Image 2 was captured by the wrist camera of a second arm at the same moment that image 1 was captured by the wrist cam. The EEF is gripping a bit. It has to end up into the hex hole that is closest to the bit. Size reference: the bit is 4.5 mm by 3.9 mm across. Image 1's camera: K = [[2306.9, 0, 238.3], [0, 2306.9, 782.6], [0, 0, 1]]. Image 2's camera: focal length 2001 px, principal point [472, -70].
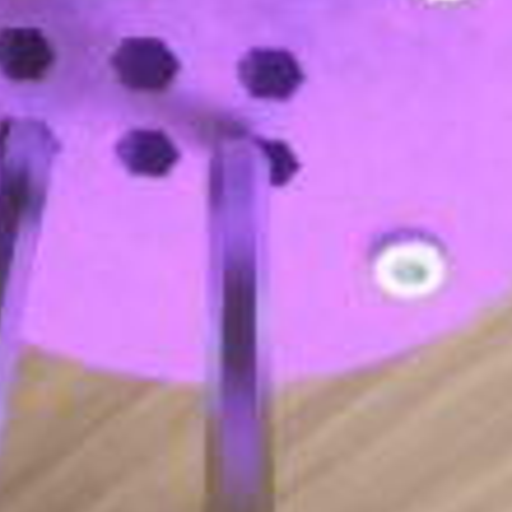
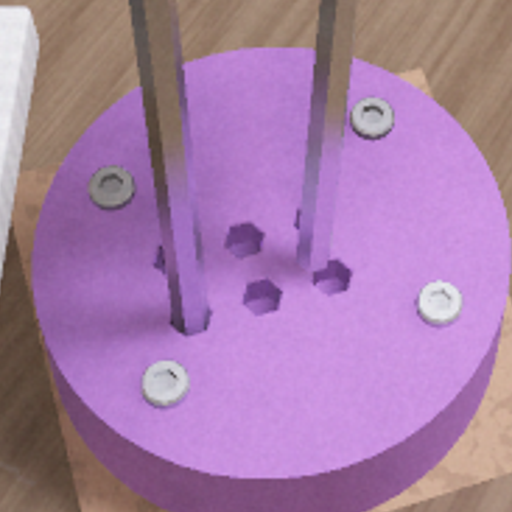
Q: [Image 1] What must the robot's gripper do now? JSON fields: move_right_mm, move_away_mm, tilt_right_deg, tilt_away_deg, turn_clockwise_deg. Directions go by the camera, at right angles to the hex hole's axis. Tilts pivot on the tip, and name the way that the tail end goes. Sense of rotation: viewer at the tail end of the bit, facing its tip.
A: {"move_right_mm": 2.0, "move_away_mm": 1.9, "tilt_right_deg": -5, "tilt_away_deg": 6, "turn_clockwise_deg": 2}
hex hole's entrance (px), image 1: [265, 164]
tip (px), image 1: [238, 160]
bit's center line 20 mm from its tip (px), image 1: [238, 338]
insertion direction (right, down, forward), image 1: [0.09, -0.83, 0.55]
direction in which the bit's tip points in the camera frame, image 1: [0.00, -0.78, 0.63]
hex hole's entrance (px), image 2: [331, 276]
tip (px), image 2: [312, 259]
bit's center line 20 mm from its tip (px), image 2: [322, 164]
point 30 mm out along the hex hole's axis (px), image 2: [333, 158]
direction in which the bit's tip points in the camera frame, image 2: [-0.12, 0.67, 0.73]
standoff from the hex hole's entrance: 2.1 mm
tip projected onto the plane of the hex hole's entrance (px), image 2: [312, 266]
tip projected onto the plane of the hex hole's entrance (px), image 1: [241, 141]

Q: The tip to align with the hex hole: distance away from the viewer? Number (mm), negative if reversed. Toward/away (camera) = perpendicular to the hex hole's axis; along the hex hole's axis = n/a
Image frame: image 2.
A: -1.4

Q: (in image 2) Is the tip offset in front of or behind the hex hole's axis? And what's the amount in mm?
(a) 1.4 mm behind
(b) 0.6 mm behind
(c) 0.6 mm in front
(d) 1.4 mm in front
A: a
